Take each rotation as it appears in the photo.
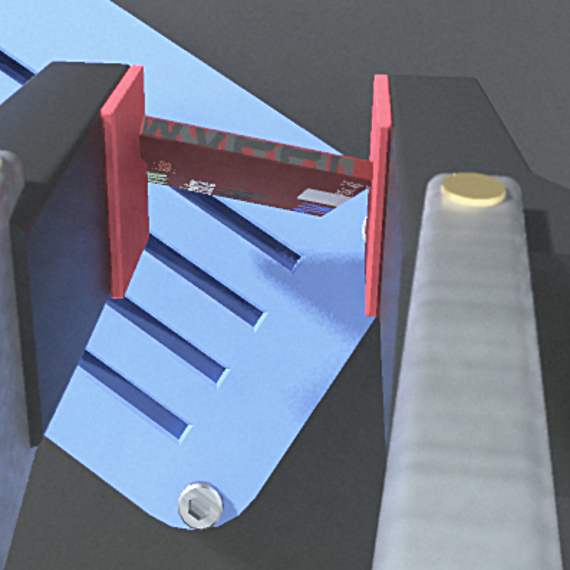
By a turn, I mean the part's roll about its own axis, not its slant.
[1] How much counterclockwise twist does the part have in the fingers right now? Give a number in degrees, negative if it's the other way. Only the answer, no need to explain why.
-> -7
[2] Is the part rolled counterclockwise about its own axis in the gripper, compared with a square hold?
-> No
